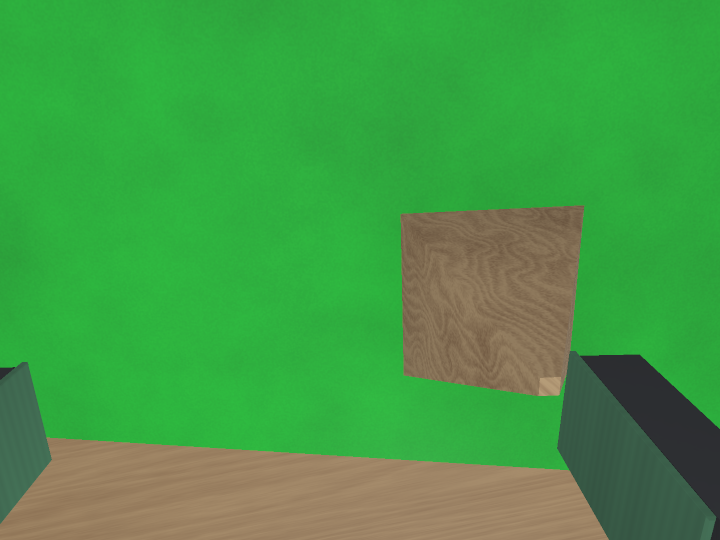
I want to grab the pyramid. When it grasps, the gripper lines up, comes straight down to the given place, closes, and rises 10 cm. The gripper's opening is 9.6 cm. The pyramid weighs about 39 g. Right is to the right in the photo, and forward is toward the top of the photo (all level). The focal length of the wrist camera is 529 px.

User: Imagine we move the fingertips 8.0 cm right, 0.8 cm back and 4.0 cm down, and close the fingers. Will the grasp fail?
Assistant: No.
